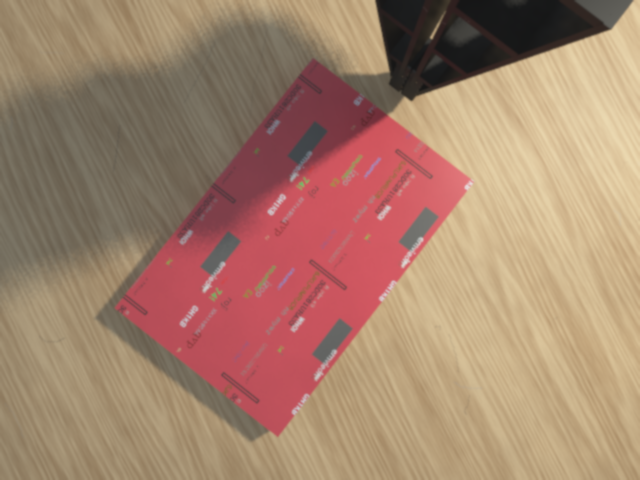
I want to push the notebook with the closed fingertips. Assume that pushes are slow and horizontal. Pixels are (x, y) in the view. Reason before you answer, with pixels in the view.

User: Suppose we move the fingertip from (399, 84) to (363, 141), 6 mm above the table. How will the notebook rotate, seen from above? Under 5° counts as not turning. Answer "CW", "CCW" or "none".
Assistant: Center of mass: (296, 244)
The line of the push goes through the center of mass.
That leaves almost no lever to turn it.
Answer: none
